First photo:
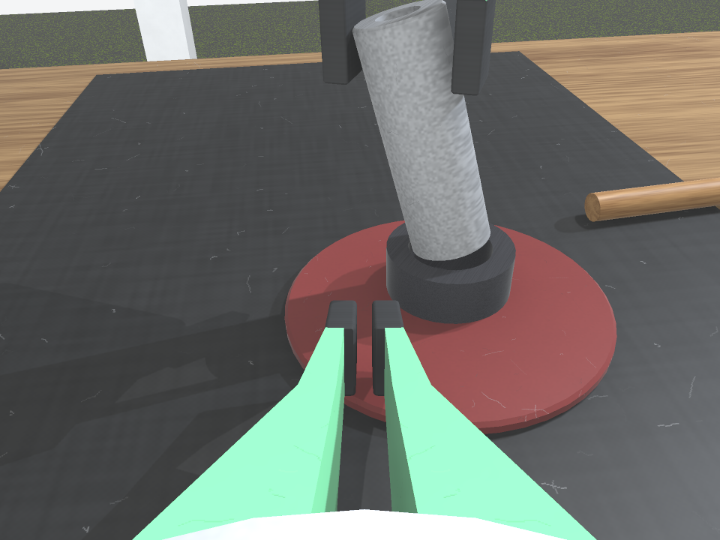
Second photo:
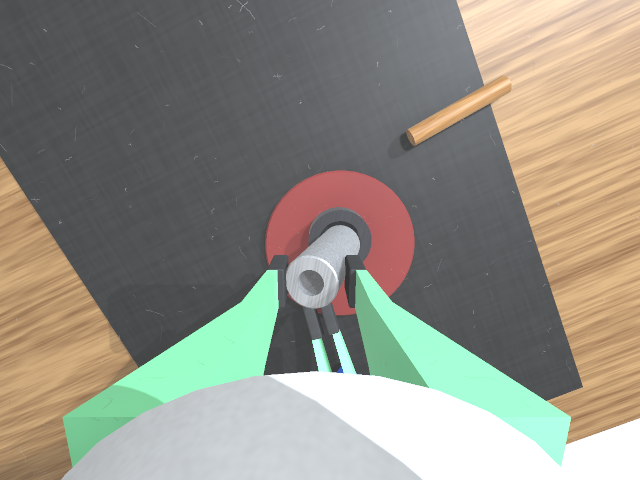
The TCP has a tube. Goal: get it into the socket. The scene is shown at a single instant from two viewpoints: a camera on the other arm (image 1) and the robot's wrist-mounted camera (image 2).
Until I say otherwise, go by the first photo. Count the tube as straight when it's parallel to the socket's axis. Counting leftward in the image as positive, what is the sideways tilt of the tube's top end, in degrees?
15°
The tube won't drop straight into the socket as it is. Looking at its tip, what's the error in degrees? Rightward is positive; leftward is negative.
+15°
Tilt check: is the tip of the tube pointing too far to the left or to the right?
right
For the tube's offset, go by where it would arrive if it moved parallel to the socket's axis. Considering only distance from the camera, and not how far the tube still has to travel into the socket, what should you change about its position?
Move it farther from the camera
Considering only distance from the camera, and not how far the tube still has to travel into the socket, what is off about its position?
It is too close to the camera
